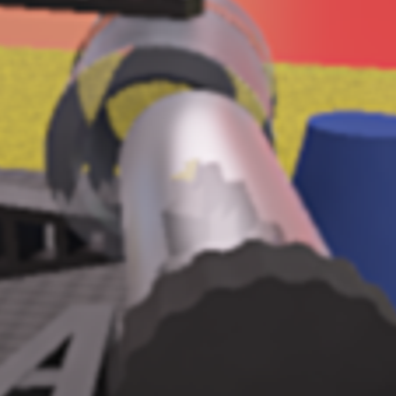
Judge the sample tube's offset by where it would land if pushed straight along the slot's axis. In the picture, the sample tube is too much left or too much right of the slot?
Too much right

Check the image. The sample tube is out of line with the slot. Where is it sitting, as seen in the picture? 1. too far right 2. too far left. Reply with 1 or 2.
1

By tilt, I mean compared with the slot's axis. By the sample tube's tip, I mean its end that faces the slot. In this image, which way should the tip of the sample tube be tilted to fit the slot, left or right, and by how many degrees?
Right, 5 degrees

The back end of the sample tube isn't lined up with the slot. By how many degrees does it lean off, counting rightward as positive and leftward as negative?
+5°

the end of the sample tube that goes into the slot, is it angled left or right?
left

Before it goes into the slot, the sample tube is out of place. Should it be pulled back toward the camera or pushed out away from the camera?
Pushed out

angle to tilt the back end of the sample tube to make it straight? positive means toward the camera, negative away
-3°
